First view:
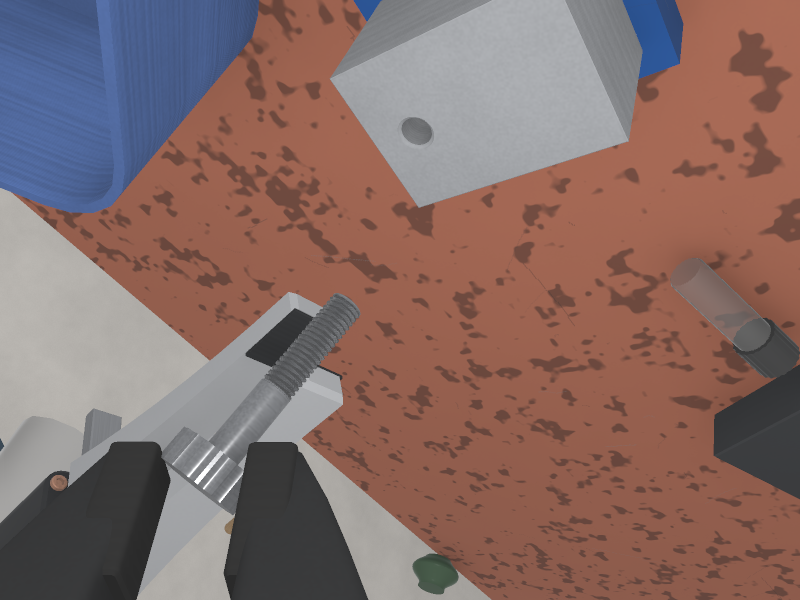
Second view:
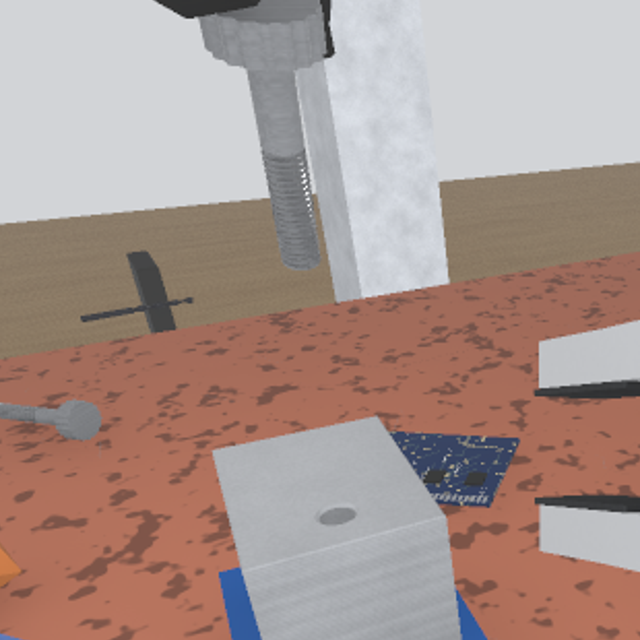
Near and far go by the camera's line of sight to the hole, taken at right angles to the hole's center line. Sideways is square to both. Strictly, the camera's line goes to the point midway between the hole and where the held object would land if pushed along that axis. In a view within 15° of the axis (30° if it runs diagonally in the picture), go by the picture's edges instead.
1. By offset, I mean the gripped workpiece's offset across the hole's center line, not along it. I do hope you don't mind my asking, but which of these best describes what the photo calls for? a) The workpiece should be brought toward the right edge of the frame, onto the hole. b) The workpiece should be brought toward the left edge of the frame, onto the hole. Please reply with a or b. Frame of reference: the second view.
b
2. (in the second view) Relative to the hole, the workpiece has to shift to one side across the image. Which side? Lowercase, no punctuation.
left
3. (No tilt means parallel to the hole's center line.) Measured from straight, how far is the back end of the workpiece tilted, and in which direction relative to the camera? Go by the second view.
22°, toward the camera
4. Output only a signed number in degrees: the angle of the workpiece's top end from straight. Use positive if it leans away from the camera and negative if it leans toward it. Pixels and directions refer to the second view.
-22
